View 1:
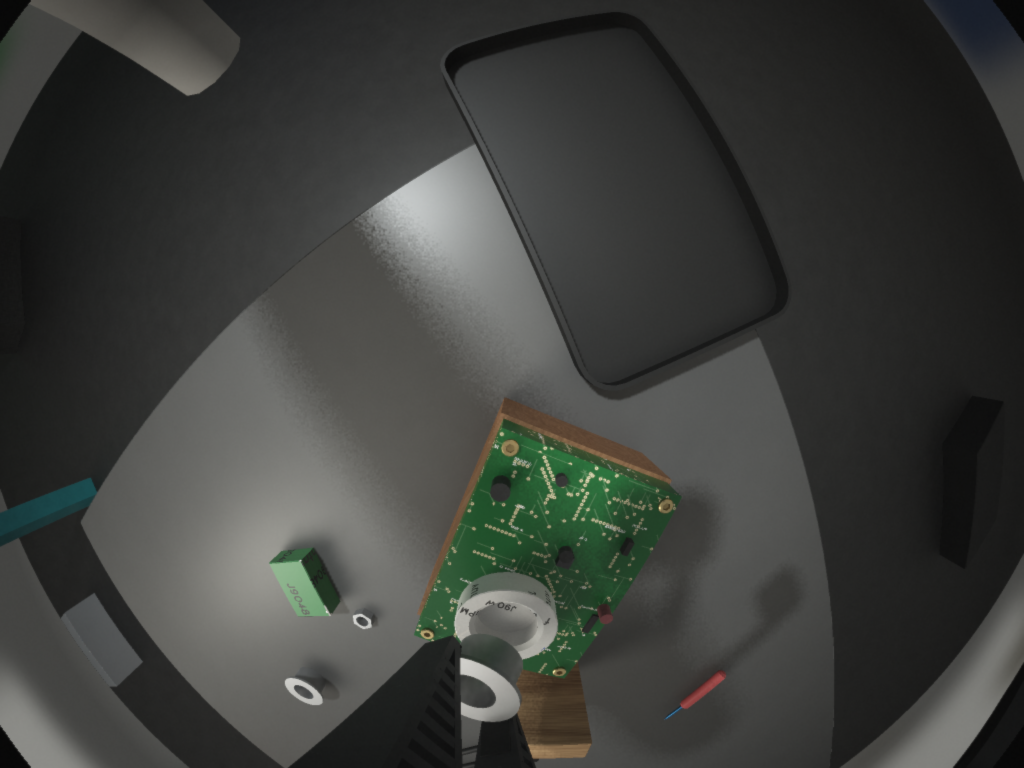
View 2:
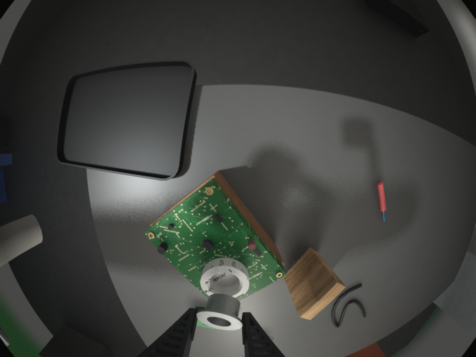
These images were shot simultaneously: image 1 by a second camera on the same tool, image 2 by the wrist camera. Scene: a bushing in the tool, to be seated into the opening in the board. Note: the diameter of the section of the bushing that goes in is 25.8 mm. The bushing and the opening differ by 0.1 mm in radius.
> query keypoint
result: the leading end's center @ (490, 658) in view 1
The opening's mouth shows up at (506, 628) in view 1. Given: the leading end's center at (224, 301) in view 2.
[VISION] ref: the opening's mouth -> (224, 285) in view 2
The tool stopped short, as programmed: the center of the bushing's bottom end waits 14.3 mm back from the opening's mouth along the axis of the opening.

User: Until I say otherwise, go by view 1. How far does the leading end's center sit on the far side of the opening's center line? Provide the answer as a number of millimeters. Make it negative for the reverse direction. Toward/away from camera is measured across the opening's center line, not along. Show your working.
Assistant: View 1: leading end at (490, 658), opening at (506, 628)
View 2: leading end at (224, 301), opening at (224, 285)
Let g be the gap along the axis, d the offset away from view 1's camera, and s the offset to the right in view 1
s ≈ -5.4 mm
In view 1 it looks 12.3 mm out along the axis: 0.68 g + 0.73 d + 0.02 s = 12.3
In view 2 it looks 0.6 mm across the axis (right is positive): 0.87 d + 0.49 s = 0.6
Solving: g = 14.2 mm, d = 3.7 mm
Answer: +3.7
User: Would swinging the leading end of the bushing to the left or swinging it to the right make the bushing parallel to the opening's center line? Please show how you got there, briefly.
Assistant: Leading end at (490, 658)
10 mm back along its center line: (480, 675)
If it were straight, that would be at (488, 677)
The difference has a component of 8.2 px to the left
At about 2.81 px/mm, that's 8.2 / 2.81 = 2.9 mm
Its rear end leans asin(2.9 / 10) = 17° that way, so its leading end points to the right
Answer: left
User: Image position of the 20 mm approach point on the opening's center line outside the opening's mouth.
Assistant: (504, 663)
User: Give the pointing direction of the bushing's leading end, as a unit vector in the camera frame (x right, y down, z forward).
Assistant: [0.30, -0.07, 0.95]
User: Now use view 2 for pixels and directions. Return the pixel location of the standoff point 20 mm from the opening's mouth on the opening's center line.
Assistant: (223, 301)
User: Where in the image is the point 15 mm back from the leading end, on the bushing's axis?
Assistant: (220, 317)
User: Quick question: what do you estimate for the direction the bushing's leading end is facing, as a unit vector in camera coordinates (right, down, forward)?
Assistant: [0.16, -0.35, 0.92]
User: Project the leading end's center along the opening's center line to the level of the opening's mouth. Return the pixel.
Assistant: (224, 290)
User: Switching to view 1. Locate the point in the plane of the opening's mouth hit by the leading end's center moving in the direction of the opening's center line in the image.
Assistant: (492, 634)
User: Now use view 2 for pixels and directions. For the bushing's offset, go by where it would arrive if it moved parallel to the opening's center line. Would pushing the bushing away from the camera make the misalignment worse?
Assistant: Yes
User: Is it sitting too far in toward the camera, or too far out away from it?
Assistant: Too far out away from it
